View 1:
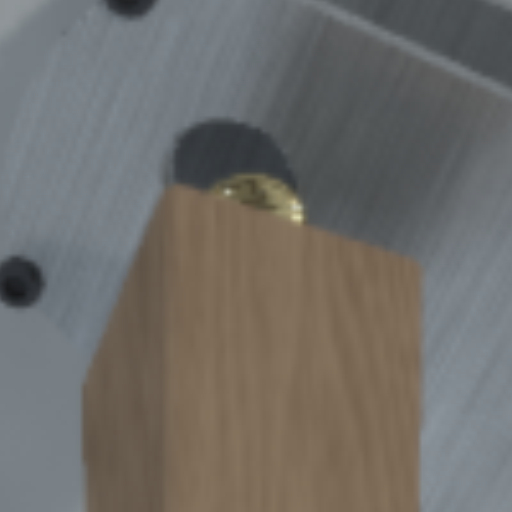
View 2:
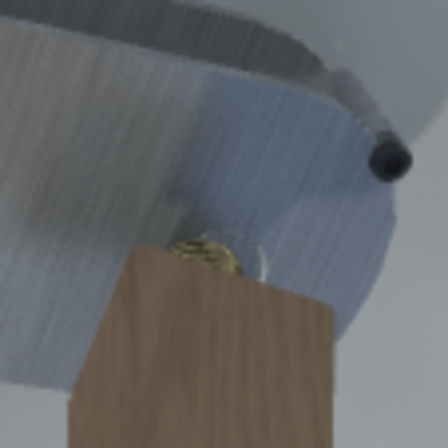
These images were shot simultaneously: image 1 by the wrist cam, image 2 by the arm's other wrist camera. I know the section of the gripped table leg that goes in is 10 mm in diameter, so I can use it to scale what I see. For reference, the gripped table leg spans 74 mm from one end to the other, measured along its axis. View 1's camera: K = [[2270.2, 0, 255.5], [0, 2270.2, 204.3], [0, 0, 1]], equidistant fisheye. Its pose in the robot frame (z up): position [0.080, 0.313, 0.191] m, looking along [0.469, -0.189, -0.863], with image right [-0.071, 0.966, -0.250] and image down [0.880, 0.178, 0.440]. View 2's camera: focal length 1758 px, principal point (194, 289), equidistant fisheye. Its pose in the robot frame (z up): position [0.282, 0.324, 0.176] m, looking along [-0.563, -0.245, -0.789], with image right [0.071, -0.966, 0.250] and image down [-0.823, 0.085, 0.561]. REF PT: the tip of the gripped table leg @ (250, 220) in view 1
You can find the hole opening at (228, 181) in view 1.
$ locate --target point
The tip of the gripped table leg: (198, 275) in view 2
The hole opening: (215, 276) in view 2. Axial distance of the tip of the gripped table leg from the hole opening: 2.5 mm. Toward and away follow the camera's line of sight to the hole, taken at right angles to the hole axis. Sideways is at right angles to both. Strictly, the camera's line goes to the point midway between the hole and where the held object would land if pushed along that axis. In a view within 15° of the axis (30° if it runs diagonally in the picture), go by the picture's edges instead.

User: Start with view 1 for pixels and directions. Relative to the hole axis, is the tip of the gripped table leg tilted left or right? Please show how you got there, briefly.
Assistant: Tip at (250, 220)
30 mm back along its center line: (249, 428)
If it were straight, that would be at (150, 397)
The difference has a component of 101.3 px right
At about 13.22 px/mm, that's 101.3 / 13.22 = 7.7 mm
Its tail end leans asin(7.7 / 30) = 15° that way, so its tip points left
Answer: Left

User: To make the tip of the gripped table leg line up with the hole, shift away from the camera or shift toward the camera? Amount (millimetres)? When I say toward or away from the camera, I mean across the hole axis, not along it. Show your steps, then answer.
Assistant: View 1: tip at (250, 220), hole at (228, 181)
View 2: tip at (198, 275), hole at (215, 276)
Let g be the gap along the axis, d the offset away from view 1's camera, and s the offset to the right in view 1
s ≈ 3.3 mm
In view 1 it looks 1.9 mm out along the axis: 0.5 g + 0.86 d - 0.01 s = 1.9
In view 2 it looks -0.9 mm out along the axis: 0.61 g - 0.53 d - 0.58 s = -0.9
Solving: g = 2.4 mm, d = 0.9 mm
Answer: Toward, 0.9 mm

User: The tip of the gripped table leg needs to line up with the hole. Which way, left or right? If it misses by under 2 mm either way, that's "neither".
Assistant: Left
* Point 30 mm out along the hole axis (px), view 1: (126, 351)
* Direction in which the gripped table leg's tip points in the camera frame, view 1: [0.00, -0.52, 0.86]
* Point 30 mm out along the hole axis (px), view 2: (292, 443)
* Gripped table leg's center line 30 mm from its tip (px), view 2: (199, 434)
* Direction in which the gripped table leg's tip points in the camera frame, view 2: [0.00, -0.52, 0.86]
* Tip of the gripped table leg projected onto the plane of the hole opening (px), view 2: (192, 263)
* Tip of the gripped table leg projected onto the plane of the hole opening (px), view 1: (257, 207)
